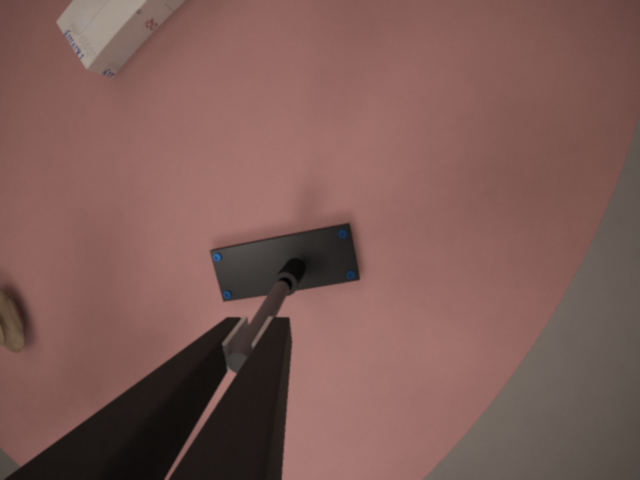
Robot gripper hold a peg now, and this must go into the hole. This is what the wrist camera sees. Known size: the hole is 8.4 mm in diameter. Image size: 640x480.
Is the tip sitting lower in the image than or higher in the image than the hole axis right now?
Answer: higher

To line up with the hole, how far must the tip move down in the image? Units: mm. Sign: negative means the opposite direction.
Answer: 3.8

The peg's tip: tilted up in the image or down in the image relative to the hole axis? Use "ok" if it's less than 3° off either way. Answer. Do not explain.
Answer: ok

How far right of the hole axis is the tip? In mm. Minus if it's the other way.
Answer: 1.9

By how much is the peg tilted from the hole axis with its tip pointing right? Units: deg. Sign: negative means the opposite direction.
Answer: -1
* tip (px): (281, 288)
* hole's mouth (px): (284, 284)
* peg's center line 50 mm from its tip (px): (257, 330)
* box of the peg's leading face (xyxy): [273, 281, 289, 296]
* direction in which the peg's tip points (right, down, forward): [0.08, -0.20, 0.98]
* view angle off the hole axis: 21°
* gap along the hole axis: 19.1 mm
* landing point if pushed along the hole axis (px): (288, 278)
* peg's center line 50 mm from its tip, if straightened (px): (255, 329)
